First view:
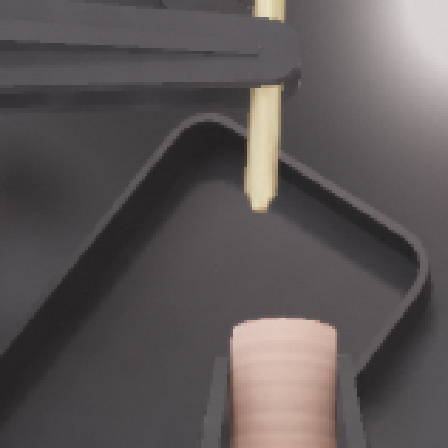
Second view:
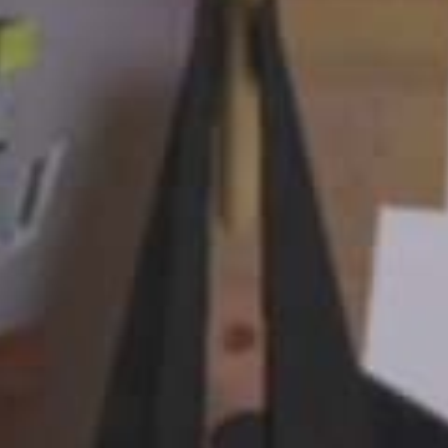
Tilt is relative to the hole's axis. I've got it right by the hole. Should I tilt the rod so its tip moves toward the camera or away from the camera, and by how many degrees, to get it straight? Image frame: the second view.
Tip away from the camera, 2°
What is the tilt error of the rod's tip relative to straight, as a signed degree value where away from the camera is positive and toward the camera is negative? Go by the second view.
-2°
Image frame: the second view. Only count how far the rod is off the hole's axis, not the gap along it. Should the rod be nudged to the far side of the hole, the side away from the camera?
Yes
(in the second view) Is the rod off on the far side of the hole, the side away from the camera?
No
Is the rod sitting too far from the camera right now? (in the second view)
No
